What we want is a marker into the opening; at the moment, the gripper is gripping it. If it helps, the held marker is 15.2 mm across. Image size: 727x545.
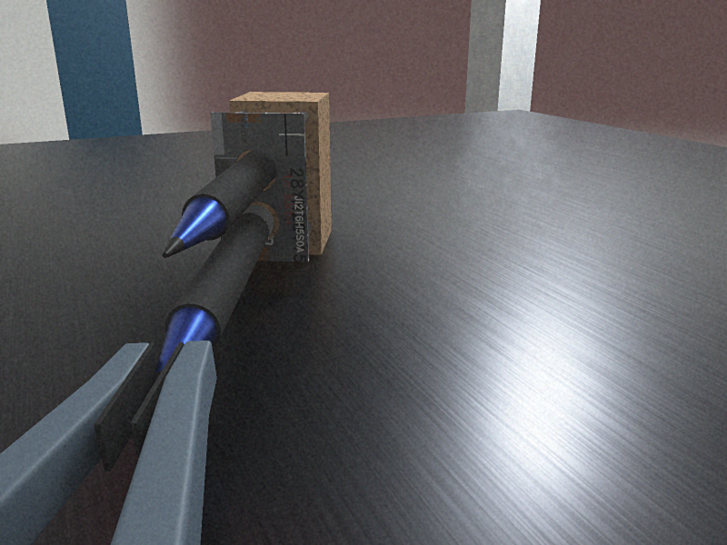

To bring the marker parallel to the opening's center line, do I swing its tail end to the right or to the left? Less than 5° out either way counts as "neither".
neither
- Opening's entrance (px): (258, 222)
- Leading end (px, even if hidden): (255, 221)
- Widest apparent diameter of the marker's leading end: 32 px
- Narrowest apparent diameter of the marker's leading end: 29 px
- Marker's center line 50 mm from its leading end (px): (230, 264)
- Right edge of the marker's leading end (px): (271, 221)
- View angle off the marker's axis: 20°
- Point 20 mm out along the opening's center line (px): (247, 236)
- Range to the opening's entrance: 27.5 cm
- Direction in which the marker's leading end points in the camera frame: [0.02, -0.37, 0.93]
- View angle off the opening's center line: 22°
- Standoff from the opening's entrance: 4 mm
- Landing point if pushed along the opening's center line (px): (258, 218)
